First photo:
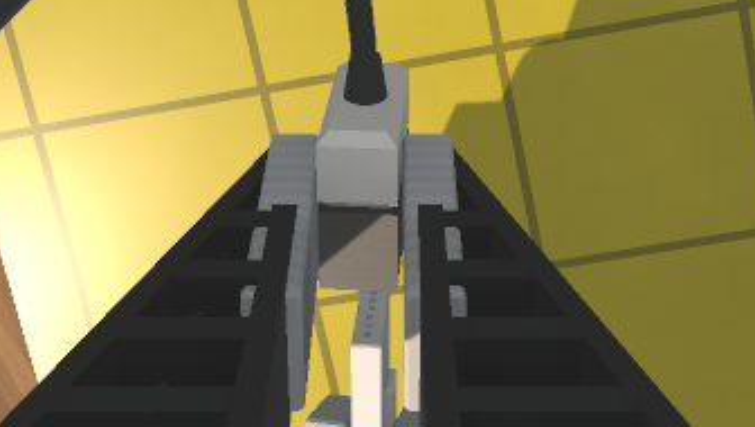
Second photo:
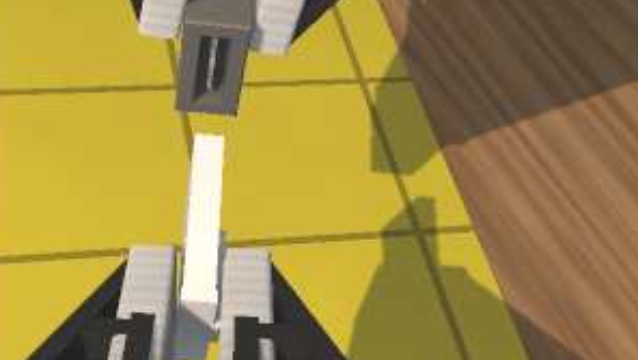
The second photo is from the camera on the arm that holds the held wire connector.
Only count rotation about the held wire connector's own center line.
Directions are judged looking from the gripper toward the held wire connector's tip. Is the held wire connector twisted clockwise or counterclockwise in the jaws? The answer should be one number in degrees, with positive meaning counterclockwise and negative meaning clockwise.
-5
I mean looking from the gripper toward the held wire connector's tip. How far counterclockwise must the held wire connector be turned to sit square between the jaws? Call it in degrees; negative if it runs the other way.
5
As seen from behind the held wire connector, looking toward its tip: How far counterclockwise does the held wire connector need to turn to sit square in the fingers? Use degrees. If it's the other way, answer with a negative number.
5
